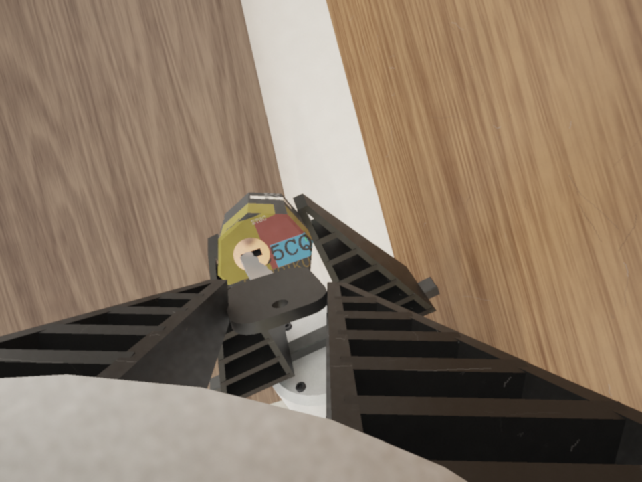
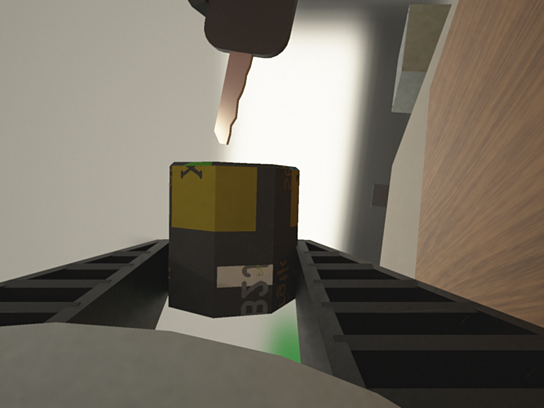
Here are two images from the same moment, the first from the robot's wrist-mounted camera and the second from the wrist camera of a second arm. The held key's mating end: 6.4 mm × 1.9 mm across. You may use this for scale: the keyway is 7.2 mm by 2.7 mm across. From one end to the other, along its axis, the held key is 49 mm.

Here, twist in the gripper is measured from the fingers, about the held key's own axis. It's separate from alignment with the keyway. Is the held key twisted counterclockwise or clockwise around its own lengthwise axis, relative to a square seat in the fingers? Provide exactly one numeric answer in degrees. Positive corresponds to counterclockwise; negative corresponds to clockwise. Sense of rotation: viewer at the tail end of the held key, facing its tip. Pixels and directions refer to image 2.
12
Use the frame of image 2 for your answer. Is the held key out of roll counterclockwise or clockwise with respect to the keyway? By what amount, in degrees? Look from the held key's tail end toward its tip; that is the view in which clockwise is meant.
7° clockwise
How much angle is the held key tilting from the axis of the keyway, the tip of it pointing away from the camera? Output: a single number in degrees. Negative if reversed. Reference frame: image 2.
4
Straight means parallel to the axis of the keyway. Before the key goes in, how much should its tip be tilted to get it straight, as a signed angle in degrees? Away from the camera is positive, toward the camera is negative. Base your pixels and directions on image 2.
-4°
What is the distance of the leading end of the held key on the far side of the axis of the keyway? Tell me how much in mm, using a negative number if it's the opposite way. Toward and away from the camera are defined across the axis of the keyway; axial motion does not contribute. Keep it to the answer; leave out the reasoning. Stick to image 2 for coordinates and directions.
2.5
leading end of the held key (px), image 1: (248, 254)
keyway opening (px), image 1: (251, 254)
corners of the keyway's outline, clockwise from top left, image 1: (240, 254), (260, 247), (262, 254), (243, 261)
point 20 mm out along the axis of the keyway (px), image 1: (251, 277)
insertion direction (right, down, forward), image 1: [-0.15, -0.31, 0.94]
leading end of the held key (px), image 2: (224, 144)
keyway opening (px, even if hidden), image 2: (221, 165)
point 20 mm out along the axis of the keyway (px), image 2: (223, 91)
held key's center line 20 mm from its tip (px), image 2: (238, 72)
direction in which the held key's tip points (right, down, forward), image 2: [-0.21, 0.97, 0.10]
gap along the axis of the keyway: 6.2 mm
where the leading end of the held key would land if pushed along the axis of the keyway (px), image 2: (223, 166)
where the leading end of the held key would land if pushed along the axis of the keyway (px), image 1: (248, 248)
